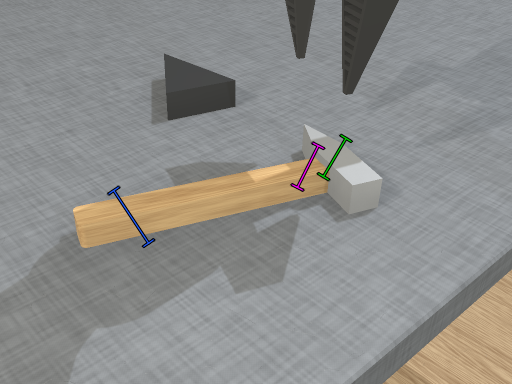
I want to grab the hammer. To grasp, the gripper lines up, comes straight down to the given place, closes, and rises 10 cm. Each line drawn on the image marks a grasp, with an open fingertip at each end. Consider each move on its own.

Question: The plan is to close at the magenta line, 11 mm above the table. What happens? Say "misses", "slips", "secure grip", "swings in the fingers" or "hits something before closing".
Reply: hits something before closing

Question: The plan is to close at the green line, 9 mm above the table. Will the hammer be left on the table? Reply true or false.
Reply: true
